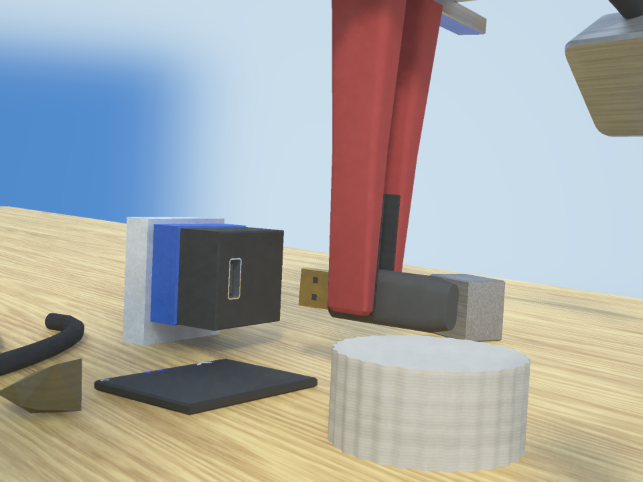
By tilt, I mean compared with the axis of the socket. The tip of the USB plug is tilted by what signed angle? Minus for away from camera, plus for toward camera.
+4°
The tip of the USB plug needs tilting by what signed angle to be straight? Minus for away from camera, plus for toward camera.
-4°
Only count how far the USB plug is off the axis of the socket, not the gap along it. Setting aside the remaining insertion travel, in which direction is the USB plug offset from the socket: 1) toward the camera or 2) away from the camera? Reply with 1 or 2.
2
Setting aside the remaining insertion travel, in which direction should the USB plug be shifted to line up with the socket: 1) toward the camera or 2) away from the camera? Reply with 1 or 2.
1
